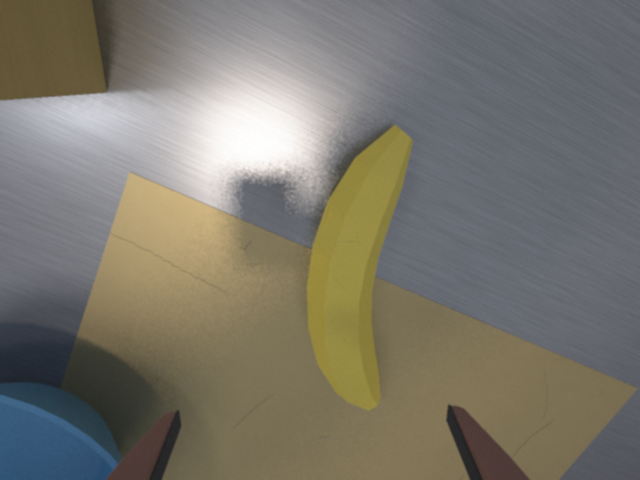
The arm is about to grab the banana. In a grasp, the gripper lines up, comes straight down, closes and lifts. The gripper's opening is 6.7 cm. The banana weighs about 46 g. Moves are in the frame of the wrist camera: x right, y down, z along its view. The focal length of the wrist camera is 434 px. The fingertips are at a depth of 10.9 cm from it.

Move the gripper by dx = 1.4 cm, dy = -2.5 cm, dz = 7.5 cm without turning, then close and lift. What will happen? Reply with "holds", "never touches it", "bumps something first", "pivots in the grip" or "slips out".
holds

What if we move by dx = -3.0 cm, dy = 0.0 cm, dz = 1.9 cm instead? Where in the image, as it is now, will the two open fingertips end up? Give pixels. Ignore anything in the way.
[98, 391] and [326, 386]

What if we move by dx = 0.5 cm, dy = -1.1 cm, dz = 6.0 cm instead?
[243, 326] and [414, 322]
